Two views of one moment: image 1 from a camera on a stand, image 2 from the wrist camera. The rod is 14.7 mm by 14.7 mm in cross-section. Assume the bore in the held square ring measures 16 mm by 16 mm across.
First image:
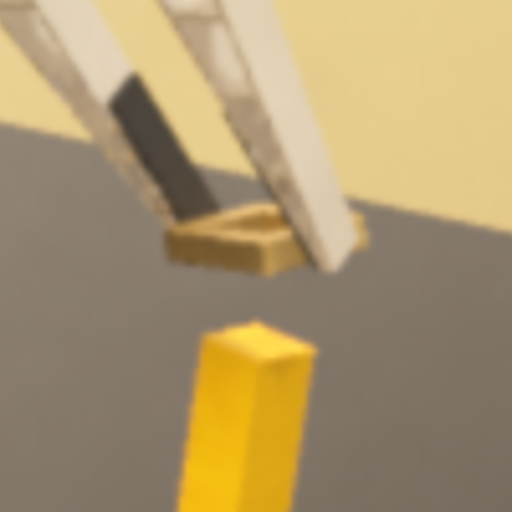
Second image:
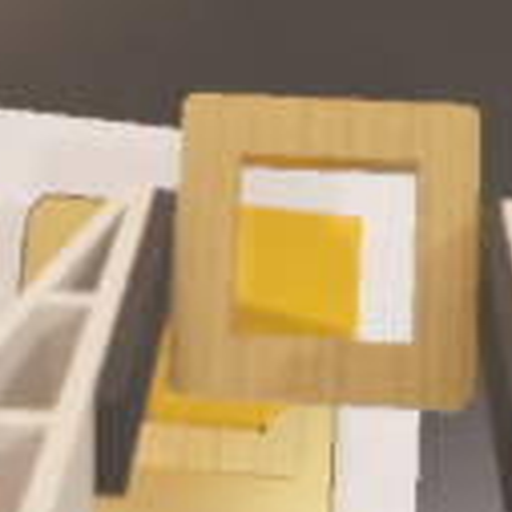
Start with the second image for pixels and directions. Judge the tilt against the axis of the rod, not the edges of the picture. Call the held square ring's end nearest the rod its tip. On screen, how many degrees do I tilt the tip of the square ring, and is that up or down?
3.2°, down
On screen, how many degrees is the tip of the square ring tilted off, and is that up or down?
3.2°, up
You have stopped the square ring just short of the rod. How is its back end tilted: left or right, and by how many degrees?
Left, 12.0°
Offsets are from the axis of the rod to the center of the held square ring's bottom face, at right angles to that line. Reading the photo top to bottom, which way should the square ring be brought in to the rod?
Toward the top
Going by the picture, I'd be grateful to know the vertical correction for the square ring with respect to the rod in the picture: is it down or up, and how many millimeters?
Up, 1.7 mm
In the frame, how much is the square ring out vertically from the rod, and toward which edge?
1.7 mm, toward the bottom edge
